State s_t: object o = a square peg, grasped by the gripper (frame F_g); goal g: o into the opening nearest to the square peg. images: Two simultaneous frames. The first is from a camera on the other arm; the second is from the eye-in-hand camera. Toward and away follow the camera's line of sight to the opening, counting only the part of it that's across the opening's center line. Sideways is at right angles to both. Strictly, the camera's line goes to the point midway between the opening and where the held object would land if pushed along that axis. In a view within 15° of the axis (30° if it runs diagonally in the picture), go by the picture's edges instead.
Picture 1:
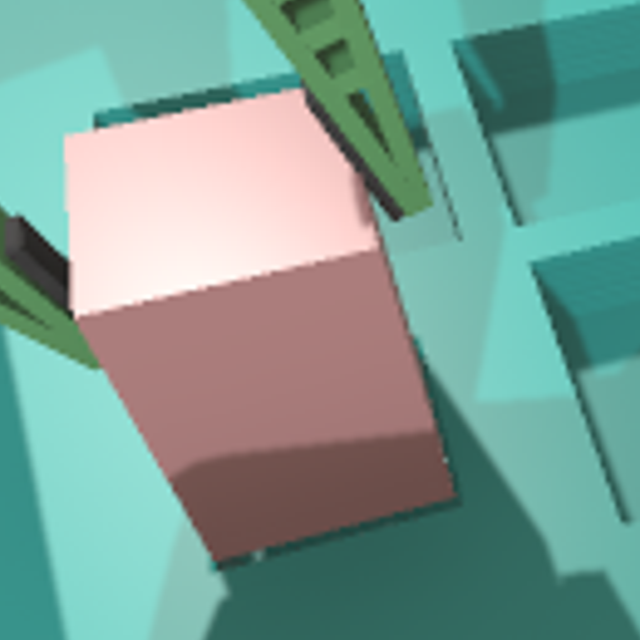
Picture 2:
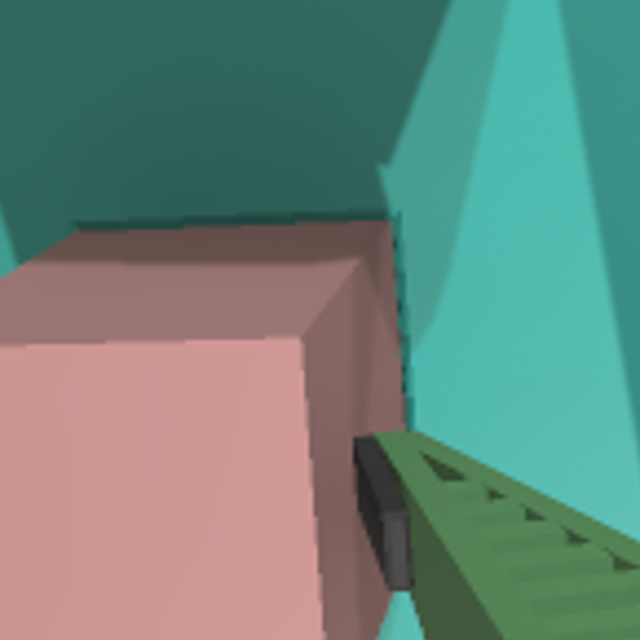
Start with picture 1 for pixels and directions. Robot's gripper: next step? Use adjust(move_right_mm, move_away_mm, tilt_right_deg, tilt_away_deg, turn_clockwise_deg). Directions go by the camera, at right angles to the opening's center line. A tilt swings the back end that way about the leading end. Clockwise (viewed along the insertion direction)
adjust(0.0, 0.0, 0, 0, 0)

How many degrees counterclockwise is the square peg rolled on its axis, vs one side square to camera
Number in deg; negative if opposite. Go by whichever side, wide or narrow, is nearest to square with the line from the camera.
-8
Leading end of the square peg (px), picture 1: [319, 441]
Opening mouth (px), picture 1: [322, 447]
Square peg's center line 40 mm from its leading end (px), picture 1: [236, 240]
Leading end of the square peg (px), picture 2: [242, 385]
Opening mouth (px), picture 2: [244, 382]
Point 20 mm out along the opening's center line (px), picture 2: [198, 439]
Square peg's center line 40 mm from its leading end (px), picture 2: [136, 516]
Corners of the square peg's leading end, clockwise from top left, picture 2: [73, 232], [390, 220], [413, 540], [101, 542]
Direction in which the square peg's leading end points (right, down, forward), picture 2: [0.17, -0.11, 0.98]
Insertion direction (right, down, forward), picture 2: [0.17, -0.11, 0.98]
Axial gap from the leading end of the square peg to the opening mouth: 1.3 mm
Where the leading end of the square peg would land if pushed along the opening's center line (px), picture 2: [245, 382]
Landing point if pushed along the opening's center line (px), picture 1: [322, 447]

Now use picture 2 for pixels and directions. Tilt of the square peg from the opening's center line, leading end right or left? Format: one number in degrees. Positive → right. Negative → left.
0
